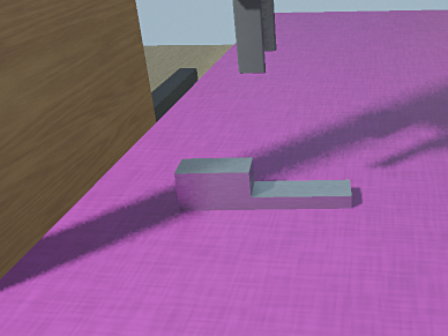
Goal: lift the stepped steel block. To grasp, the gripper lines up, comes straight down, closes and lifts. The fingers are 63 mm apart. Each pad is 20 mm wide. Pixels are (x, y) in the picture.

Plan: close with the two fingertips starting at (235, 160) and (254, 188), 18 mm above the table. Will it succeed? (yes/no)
no
